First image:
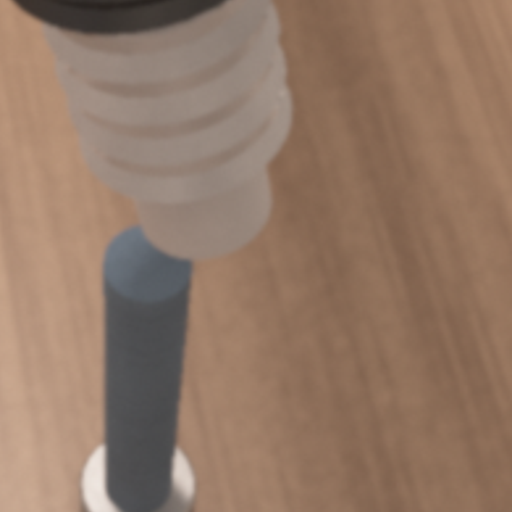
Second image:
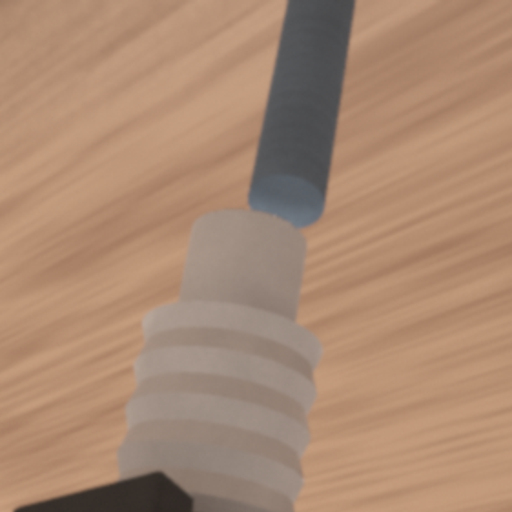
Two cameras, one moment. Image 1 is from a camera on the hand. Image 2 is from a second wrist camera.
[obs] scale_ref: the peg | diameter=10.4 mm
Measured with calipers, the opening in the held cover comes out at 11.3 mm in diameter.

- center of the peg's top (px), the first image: (148, 262)
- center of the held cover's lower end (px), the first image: (205, 208)
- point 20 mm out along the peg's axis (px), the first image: (152, 161)
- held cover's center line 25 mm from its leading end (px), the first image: (165, 40)
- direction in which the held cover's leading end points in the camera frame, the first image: [0.19, 0.60, 0.78]
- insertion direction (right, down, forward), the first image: [-0.02, 0.50, 0.87]
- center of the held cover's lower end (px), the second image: (249, 236)
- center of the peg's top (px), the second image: (286, 202)
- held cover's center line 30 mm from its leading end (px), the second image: (210, 467)
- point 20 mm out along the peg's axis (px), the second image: (265, 321)
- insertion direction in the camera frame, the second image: [0.15, -0.84, 0.52]
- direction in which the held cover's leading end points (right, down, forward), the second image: [0.15, -0.94, 0.29]
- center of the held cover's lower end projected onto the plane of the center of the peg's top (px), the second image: (262, 173)
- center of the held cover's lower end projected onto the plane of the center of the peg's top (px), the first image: (200, 261)

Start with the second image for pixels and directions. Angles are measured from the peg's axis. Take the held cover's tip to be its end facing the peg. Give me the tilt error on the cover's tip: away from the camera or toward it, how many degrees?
Toward the camera, 14°

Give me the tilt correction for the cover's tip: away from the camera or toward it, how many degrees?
Away from the camera, 14°

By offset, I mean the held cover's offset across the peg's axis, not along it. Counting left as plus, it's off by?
3.8 mm

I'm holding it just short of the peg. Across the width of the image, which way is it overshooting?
To the left.

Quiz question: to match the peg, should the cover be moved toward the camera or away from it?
Away from it

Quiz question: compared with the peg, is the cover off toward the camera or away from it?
Toward it

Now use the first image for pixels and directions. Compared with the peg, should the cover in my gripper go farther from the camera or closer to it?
It should go closer to the camera.

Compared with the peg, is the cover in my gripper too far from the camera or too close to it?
It's too far from the camera.
